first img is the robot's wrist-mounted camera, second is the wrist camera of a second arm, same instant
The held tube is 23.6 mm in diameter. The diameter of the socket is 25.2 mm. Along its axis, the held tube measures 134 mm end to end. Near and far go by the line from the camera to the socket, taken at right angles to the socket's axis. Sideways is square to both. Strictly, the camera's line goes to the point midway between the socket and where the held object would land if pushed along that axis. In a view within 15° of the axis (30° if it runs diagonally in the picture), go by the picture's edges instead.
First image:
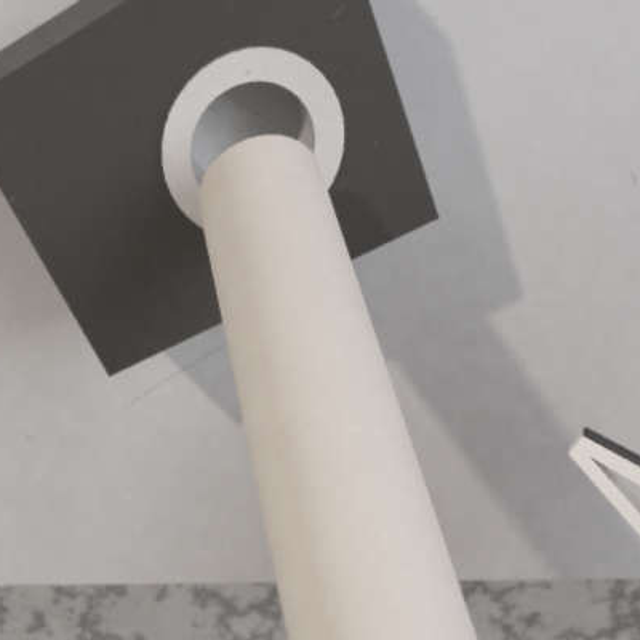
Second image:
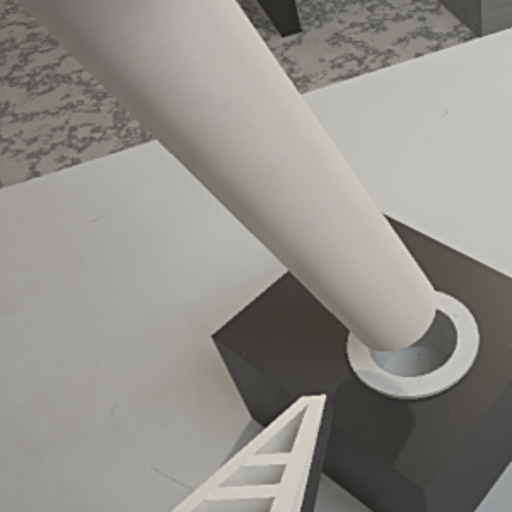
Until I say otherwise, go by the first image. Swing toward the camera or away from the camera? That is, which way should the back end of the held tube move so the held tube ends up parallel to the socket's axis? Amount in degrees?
Toward, 18 degrees
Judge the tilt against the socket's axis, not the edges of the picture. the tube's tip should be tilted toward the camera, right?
no
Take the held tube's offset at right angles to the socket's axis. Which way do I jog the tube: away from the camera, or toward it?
toward
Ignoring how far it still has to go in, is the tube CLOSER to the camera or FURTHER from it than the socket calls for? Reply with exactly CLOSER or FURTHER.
FURTHER
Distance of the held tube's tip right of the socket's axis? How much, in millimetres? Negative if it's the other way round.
-1.4
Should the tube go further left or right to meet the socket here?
right
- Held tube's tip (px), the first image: (259, 192)
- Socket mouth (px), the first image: (252, 149)
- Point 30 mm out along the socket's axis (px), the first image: (269, 195)
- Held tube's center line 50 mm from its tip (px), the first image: (308, 375)
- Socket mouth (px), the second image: (412, 339)
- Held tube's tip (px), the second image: (393, 309)
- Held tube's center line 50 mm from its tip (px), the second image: (305, 204)
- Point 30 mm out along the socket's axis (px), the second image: (400, 266)
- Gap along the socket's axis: 15.4 mm
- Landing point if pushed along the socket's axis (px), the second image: (400, 344)
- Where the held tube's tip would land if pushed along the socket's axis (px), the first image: (251, 169)
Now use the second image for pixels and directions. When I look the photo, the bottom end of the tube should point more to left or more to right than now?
left
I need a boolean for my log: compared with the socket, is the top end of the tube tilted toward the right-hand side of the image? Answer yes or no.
no
